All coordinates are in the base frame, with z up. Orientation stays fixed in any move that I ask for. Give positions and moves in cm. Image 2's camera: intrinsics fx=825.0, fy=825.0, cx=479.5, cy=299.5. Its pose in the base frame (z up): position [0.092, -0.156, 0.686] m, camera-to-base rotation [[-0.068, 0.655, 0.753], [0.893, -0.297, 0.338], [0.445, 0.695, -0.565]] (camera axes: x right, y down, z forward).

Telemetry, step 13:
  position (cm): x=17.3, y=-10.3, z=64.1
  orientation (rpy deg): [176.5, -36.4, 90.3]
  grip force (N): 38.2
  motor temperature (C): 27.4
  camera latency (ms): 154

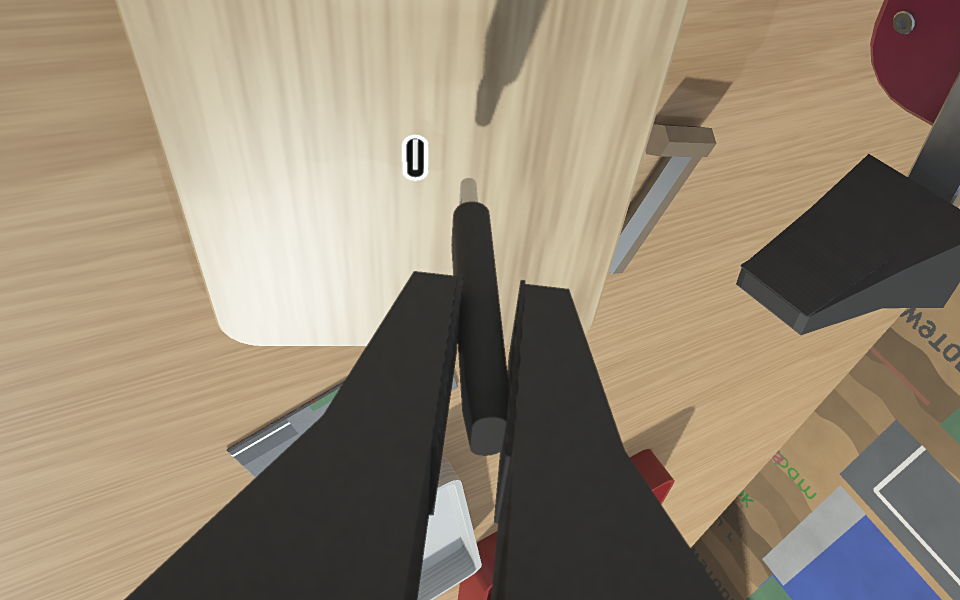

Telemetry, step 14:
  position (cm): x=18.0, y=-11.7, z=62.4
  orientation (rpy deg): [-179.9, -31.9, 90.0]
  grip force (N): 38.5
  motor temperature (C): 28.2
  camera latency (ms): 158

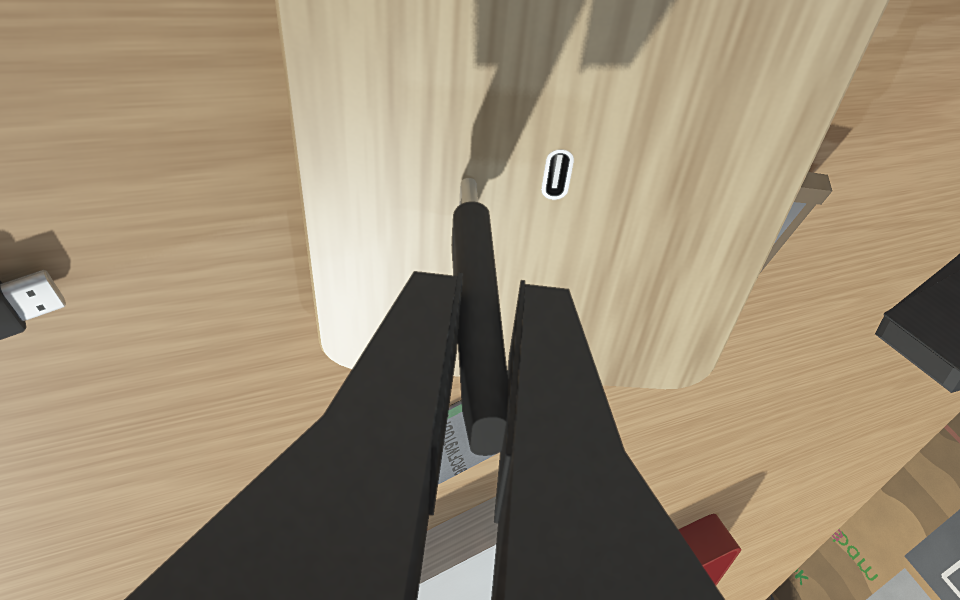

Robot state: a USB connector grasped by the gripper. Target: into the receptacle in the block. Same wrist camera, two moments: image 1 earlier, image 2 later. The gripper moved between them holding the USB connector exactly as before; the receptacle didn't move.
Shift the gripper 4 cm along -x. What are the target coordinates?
x=14.0, y=-11.7, z=62.4
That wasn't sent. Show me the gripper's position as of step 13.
x=17.3, y=-10.3, z=64.1
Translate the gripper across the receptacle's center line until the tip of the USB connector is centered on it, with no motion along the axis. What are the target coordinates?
x=17.4, y=-10.5, z=63.0
